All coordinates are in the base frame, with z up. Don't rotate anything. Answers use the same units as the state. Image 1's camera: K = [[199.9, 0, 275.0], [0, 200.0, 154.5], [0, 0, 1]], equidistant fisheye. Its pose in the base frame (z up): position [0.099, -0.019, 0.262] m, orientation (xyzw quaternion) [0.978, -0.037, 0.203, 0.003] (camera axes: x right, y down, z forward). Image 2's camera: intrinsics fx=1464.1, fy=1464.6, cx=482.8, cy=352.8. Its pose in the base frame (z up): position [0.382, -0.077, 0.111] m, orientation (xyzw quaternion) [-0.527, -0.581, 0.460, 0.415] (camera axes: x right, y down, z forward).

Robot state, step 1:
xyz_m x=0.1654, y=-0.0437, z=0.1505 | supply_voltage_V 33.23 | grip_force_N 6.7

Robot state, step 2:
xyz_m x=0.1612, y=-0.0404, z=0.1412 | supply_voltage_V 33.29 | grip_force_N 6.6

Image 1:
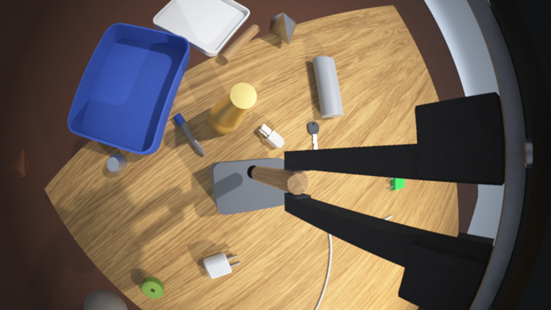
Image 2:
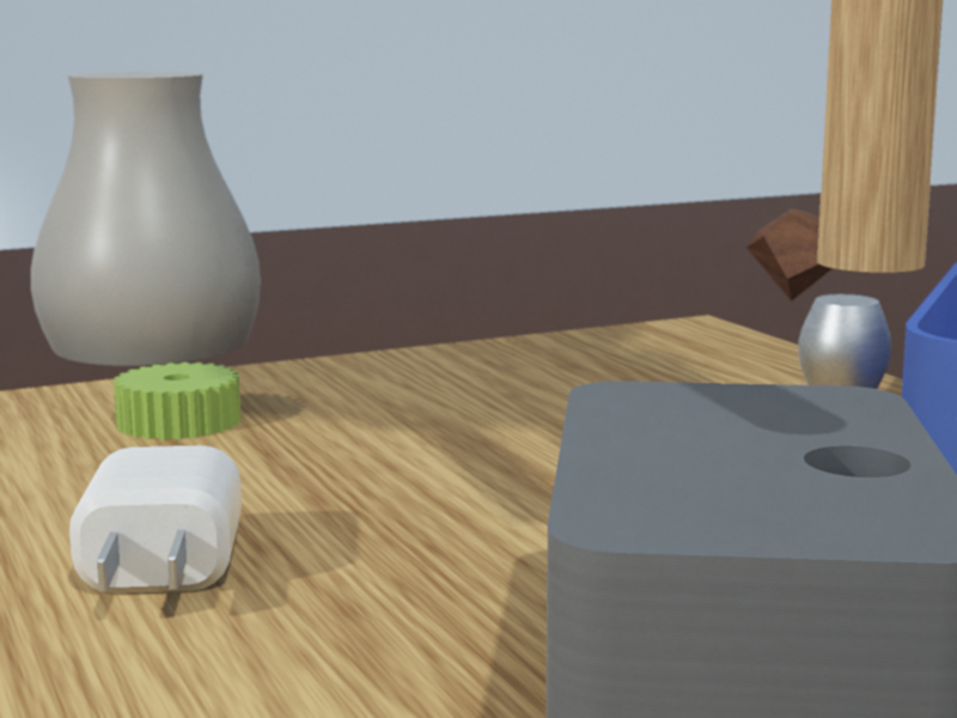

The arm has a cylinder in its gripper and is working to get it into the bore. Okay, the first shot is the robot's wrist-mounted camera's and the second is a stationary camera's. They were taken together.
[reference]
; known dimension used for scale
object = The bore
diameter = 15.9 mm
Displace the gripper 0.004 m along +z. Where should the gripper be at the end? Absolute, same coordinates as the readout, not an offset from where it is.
x=0.1612, y=-0.0404, z=0.1452
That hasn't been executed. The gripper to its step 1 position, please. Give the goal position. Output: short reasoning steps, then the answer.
Now at x=0.1612, y=-0.0404, z=0.1412
Move by x=0.0042, y=-0.0033, z=0.0093
x: 0.1612 + 0.0042 = 0.1654
y: -0.0404 - 0.0033 = -0.0437
z: 0.1412 + 0.0093 = 0.1505
=> x=0.1654, y=-0.0437, z=0.1505
